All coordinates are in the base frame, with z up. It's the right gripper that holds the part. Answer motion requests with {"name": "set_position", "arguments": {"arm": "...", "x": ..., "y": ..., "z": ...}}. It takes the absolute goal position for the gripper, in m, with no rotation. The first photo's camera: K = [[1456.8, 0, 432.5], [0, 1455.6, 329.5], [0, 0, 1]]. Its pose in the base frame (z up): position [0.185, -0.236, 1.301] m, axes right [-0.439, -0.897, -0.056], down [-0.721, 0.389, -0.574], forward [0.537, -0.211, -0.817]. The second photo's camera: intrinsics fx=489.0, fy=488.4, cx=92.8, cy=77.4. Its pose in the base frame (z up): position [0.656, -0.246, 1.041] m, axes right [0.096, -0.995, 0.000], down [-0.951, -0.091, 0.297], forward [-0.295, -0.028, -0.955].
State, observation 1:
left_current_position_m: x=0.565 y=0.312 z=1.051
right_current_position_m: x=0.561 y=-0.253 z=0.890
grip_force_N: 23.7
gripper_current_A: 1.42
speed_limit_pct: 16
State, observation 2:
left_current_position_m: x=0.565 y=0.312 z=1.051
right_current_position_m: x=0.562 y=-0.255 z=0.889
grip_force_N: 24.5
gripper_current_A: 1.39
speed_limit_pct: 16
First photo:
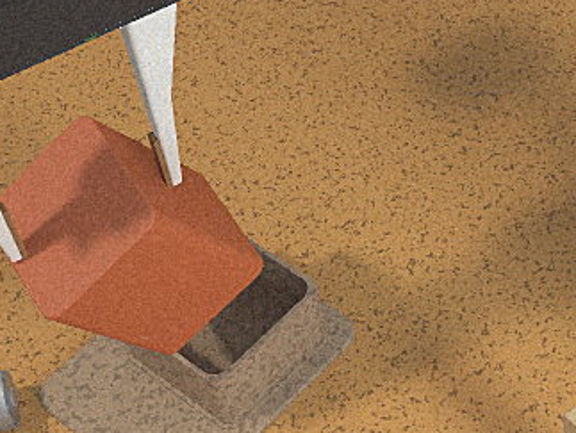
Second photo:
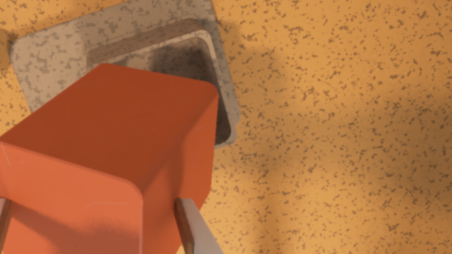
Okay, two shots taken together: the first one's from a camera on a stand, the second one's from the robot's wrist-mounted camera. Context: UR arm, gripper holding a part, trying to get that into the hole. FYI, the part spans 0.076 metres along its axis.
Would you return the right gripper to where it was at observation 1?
{"name": "set_position", "arguments": {"arm": "right", "x": 0.561, "y": -0.253, "z": 0.890}}
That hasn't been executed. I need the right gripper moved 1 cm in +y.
{"name": "set_position", "arguments": {"arm": "right", "x": 0.562, "y": -0.245, "z": 0.889}}
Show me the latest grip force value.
24.5 N
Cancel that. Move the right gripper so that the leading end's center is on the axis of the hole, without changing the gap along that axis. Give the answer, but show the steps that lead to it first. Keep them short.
Now at x=0.562 y=-0.255 z=0.889
Move by x=0.001 y=-0.009 z=0.000
x: 0.562 + 0.001 = 0.563
y: -0.255 - 0.009 = -0.264
z: 0.889 + 0.000 = 0.889
Final answer: {"name": "set_position", "arguments": {"arm": "right", "x": 0.563, "y": -0.264, "z": 0.889}}
